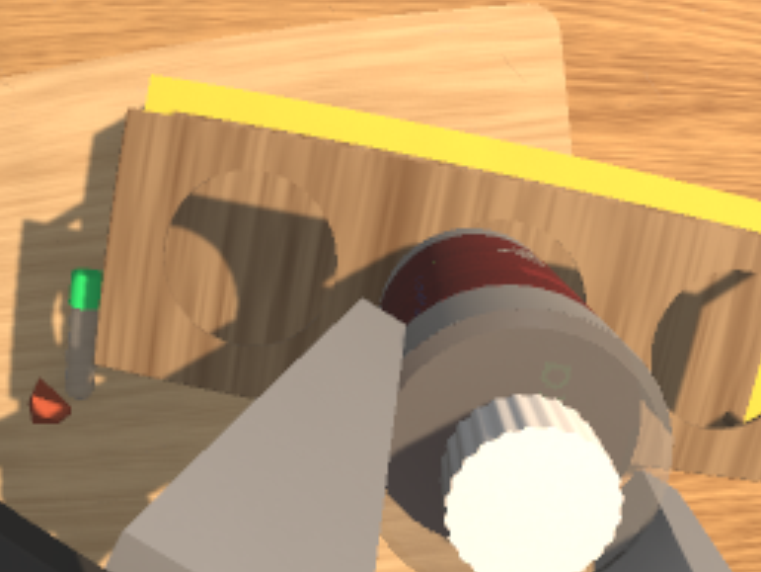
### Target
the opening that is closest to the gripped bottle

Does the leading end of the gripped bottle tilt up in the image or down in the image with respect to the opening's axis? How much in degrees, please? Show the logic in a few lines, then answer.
Leading end at (469, 316)
50 mm back along its center line: (490, 378)
If it were straight, that would be at (490, 378)
The difference has a component of 0.2 px down in the image
At about 5.36 px/mm, that's 0.2 / 5.36 = 0.0 mm
Its rear end leans asin(0.0 / 50) = 0° that way
Answer: 0 deg

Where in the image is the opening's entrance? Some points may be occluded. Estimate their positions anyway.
(499, 308)

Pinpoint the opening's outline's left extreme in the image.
(409, 309)

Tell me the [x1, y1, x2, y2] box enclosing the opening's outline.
[410, 220, 585, 393]

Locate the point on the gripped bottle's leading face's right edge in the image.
(549, 315)

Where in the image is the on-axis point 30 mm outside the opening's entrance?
(514, 338)

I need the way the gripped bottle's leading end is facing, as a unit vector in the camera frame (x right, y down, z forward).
[-0.08, -0.19, 0.98]

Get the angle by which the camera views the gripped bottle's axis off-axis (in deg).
13 deg

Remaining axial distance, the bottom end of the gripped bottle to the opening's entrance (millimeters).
Unclear from nearly end-on: roughly 4 to 25 mm. A side view would help.

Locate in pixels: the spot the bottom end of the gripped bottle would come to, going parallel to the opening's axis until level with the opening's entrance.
(466, 309)
